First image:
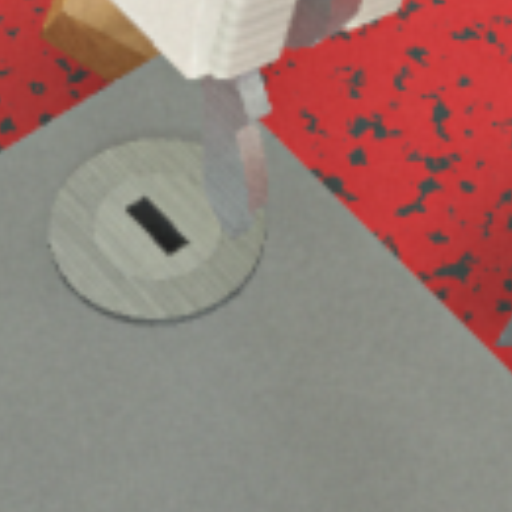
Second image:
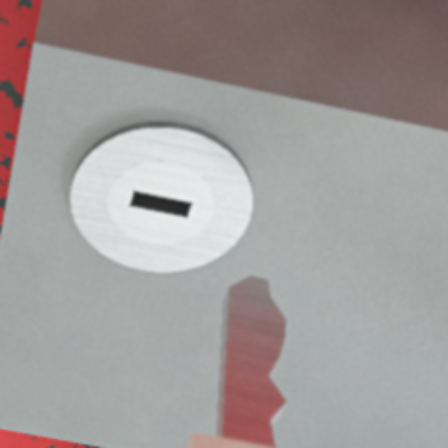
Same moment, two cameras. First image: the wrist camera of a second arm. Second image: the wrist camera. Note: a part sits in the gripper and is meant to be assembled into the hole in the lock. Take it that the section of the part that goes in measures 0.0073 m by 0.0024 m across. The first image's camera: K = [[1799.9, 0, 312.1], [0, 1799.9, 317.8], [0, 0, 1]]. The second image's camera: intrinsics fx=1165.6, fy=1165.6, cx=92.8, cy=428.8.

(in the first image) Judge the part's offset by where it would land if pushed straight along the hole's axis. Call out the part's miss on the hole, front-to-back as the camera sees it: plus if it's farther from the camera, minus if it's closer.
-9 mm

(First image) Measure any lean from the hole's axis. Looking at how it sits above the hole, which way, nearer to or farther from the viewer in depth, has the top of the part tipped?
Away from the viewer

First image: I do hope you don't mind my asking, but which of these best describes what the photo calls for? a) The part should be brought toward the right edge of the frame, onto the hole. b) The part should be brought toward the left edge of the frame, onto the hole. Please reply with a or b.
b

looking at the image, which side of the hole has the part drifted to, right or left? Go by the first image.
right

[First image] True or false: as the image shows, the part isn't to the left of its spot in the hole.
True
